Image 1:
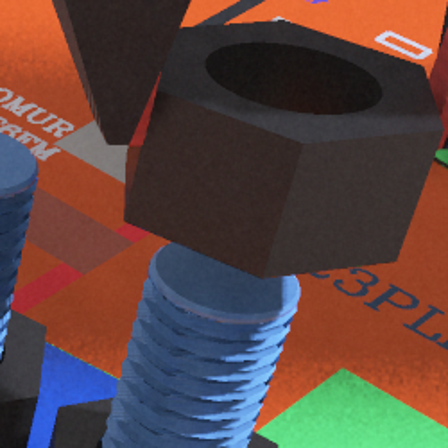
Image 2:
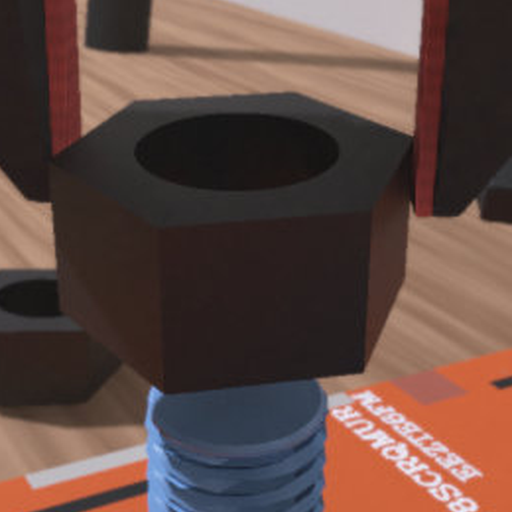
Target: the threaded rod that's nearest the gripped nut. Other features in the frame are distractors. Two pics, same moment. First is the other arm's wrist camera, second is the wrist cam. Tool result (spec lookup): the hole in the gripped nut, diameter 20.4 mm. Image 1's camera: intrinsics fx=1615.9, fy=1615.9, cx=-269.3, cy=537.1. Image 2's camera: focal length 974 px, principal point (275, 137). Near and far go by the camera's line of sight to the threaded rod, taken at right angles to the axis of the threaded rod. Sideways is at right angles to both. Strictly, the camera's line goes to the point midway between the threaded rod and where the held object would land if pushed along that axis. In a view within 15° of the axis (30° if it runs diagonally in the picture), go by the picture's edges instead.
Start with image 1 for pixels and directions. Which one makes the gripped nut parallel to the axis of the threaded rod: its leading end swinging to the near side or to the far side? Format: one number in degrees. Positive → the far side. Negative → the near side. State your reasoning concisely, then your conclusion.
If it were straight, the gripped nut would be seen about 62° from end-on
It's seen about 65° from end-on
Its tail end leans 65 - 62 = 3° to the far side, so its leading end points to the near side
Answer: 3

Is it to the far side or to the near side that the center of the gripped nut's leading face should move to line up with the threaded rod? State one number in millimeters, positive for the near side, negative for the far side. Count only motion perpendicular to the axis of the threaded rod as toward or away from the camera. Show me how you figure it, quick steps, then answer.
Image 1: leading end at (254, 207), threaded rod at (226, 273)
Image 2: leading end at (238, 296), threaded rod at (237, 394)
Let g be the gap along the axis, d the offset away from image 1's camera, and s the offset to the right in image 1
s ≈ 0.9 mm
In image 1 it looks 8.6 mm out along the axis: 0.86 g + 0.51 d = 8.6
In image 2 it looks 10.0 mm out along the axis: 0.84 g - 0.47 d + 0.28 s = 10.0
Solving: g = 10.8 mm, d = -1.4 mm
Answer: -1.4

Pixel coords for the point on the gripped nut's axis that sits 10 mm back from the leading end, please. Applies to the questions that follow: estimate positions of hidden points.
(276, 132)

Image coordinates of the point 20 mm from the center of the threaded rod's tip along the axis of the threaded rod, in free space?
(269, 133)

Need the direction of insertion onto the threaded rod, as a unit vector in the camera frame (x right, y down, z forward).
[-0.06, 0.74, 0.68]

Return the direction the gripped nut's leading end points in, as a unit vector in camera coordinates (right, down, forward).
[-0.06, 0.77, 0.63]

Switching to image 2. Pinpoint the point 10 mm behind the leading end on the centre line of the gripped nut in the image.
(237, 211)

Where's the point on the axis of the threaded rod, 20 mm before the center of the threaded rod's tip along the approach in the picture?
(239, 223)

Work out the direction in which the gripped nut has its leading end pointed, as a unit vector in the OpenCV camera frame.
[-0.01, 0.93, 0.37]

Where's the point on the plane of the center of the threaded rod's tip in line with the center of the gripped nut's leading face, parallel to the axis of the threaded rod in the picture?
(237, 384)

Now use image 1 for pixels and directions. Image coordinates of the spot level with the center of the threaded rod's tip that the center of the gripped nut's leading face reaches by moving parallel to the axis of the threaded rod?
(231, 281)
